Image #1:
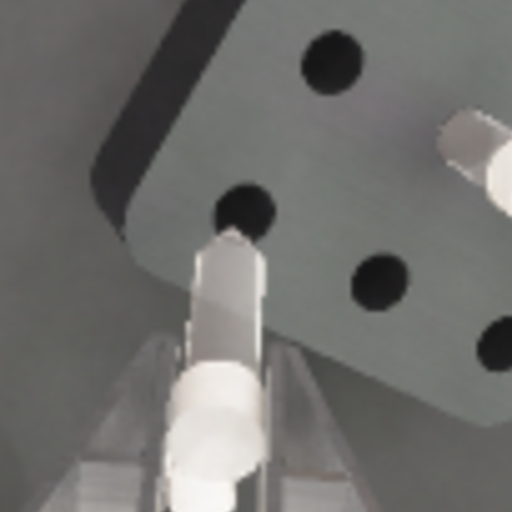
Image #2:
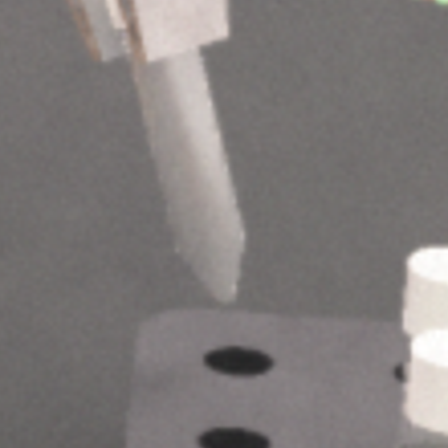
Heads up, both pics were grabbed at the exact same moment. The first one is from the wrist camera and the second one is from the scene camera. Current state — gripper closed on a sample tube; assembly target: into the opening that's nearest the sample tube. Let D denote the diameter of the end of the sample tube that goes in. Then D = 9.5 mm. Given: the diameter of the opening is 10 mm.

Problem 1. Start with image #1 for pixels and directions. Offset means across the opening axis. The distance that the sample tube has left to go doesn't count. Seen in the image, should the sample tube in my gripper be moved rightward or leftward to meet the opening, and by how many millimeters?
Rightward, 4.2 mm

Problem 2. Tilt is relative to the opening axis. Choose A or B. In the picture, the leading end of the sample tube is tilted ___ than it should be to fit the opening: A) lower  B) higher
B

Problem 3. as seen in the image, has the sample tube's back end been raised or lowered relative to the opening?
it's been lowered.

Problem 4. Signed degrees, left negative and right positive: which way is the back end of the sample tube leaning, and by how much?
-19°

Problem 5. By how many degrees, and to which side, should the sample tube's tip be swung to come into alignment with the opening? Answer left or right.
19 degrees, left
